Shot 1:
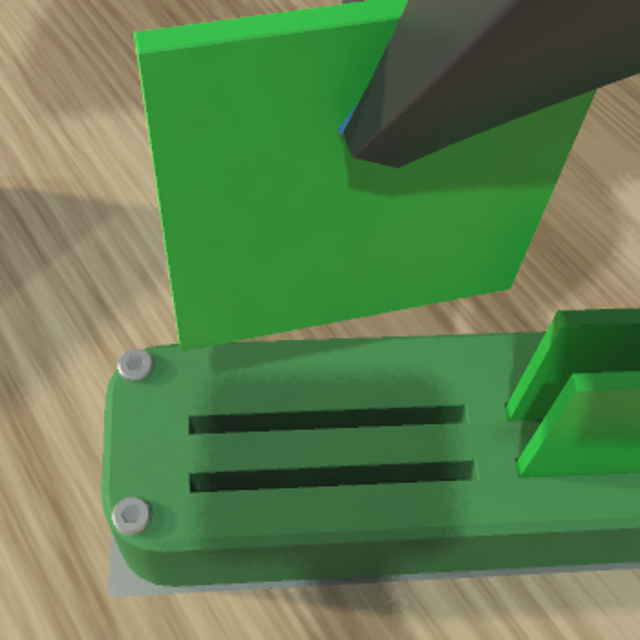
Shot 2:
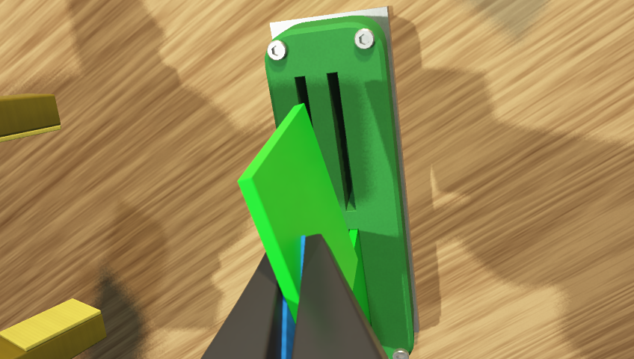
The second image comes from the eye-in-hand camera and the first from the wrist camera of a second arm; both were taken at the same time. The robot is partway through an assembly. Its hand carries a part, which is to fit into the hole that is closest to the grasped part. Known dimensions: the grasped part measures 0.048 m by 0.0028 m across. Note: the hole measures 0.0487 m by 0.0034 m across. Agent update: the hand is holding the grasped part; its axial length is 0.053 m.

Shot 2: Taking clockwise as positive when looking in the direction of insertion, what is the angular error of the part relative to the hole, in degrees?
-10°
